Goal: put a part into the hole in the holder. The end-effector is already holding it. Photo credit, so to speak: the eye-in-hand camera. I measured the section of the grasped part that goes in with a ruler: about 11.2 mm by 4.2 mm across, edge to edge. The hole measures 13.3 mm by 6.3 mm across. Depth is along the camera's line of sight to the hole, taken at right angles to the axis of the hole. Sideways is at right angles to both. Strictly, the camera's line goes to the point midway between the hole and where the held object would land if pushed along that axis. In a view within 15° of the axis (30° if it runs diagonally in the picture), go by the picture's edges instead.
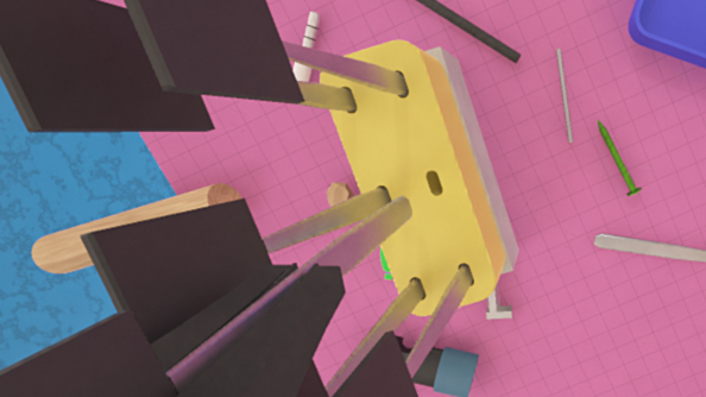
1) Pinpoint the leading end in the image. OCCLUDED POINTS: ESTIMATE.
(407, 205)
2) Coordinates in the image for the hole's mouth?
(434, 183)
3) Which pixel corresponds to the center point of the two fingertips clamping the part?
(309, 275)
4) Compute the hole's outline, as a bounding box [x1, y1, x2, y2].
[425, 170, 442, 195]
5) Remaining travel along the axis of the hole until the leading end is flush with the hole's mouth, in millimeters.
18 mm
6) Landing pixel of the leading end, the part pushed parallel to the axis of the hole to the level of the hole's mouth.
(420, 198)
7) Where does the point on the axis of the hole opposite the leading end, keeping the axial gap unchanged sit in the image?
(422, 188)
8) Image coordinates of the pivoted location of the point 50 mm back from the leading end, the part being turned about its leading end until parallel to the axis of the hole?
(355, 232)
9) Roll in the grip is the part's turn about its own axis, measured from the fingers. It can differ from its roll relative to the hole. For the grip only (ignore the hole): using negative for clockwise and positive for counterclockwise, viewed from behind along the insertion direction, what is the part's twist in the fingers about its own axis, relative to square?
17.0°
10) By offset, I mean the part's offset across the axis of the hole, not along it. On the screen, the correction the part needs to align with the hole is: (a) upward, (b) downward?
(a) upward
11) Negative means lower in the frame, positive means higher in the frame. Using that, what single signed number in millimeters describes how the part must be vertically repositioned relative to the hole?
+4 mm
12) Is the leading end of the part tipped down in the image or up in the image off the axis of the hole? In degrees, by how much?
up, 4.2°
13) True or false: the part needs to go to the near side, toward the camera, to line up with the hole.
True
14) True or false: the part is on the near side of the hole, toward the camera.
False
